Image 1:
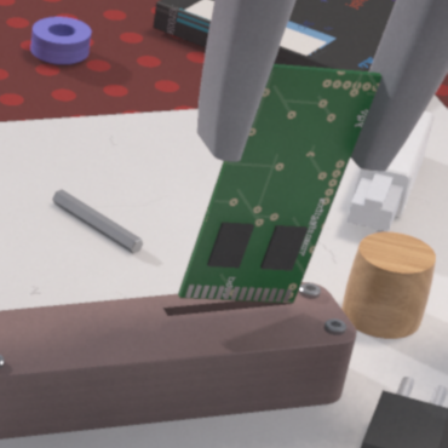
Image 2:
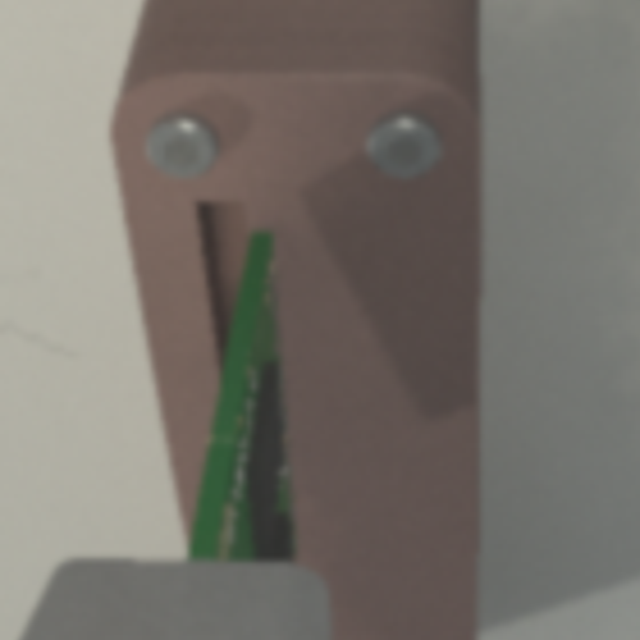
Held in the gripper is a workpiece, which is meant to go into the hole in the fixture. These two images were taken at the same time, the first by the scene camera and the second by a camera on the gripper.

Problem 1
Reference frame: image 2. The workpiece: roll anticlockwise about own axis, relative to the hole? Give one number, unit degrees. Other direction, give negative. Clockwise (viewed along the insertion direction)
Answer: 0
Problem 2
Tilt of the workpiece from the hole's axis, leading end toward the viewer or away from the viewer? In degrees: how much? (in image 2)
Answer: Away, 9°
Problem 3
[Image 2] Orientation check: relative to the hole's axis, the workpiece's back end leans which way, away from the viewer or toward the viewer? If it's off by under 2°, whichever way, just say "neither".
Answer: Toward
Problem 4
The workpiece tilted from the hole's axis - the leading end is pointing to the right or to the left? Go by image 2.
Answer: Right
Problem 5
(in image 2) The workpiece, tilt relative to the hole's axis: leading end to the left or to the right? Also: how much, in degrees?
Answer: Right, 2°
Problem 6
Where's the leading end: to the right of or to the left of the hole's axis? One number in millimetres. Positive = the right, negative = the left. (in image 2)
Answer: 3.2
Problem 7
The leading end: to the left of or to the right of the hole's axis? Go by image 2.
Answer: Right
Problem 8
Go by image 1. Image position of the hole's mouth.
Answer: (228, 305)
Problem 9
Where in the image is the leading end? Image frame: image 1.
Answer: (235, 299)
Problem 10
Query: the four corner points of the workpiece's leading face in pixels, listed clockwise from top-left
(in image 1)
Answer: (177, 294), (291, 299), (293, 303), (179, 298)
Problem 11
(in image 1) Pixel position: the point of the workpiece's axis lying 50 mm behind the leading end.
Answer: (303, 115)
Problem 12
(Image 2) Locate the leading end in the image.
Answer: (275, 394)
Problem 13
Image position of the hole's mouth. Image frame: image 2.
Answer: (239, 356)
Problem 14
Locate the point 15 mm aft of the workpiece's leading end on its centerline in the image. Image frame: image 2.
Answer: (256, 524)
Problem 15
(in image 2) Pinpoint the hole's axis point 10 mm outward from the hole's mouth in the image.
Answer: (227, 451)
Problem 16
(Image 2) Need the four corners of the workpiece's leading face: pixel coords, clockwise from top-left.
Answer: (251, 229), (273, 229), (297, 537), (278, 537)
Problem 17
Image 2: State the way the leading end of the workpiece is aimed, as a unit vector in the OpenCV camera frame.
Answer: [0.00, -0.50, 0.87]
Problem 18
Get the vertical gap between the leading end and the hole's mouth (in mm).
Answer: 4.1 mm
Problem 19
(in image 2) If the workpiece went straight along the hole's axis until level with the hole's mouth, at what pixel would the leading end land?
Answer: (279, 356)
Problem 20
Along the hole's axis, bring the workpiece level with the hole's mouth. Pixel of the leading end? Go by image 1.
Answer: (233, 313)
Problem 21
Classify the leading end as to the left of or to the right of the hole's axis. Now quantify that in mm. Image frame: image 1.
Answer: Right, 1.5 mm
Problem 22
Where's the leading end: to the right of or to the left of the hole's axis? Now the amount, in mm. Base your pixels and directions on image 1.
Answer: Right, 1.5 mm
